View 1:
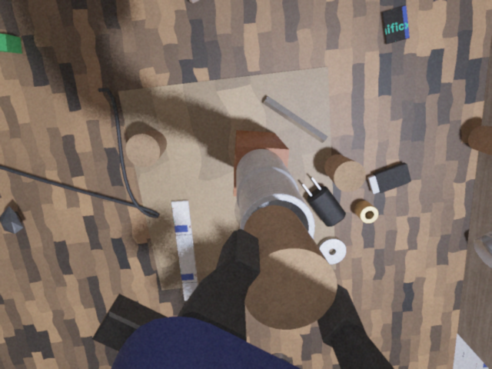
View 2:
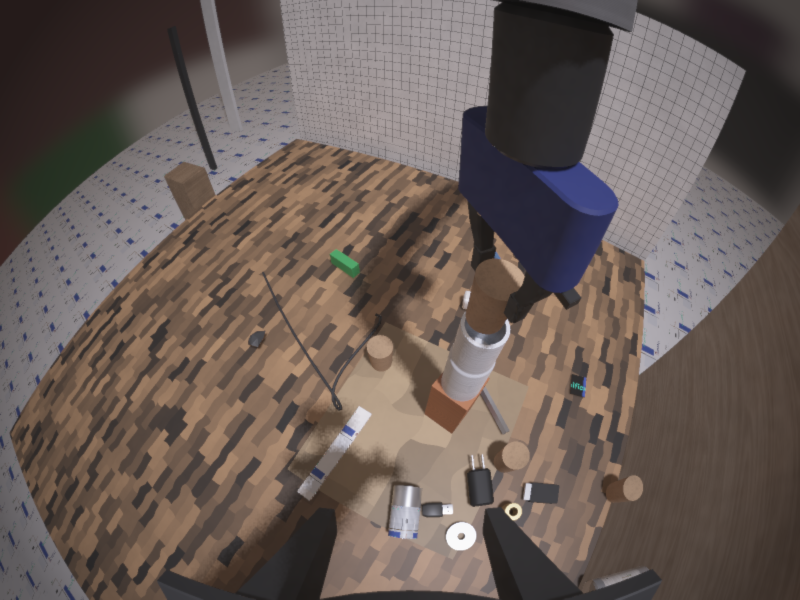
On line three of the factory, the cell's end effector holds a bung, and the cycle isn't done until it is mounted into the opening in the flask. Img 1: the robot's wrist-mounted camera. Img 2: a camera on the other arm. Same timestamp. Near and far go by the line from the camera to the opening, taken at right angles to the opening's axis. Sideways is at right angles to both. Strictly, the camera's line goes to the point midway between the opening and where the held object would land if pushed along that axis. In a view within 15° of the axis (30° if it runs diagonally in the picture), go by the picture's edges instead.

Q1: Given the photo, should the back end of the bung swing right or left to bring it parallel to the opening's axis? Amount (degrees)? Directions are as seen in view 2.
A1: Left, 1 degree
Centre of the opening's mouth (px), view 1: (277, 229)
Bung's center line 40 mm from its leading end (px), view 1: (287, 282)
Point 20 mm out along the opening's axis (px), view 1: (283, 248)
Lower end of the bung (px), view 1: (272, 233)
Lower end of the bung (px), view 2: (484, 317)
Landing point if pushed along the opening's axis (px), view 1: (271, 226)
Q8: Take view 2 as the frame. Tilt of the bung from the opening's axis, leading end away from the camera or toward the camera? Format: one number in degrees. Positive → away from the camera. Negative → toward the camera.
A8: 1
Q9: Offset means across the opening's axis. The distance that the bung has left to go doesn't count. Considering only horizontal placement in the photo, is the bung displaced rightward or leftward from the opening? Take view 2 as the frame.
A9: It's displaced leftward.
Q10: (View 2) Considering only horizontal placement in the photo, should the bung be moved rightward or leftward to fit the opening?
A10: It should be moved rightward.
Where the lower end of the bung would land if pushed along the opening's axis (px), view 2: (482, 322)
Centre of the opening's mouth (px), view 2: (485, 325)
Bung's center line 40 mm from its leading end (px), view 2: (499, 283)
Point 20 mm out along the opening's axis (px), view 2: (492, 310)
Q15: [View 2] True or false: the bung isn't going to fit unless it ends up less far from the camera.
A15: True
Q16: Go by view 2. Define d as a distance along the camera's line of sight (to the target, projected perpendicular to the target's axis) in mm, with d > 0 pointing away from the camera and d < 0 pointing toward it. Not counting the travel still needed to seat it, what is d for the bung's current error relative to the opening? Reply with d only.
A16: 2.0
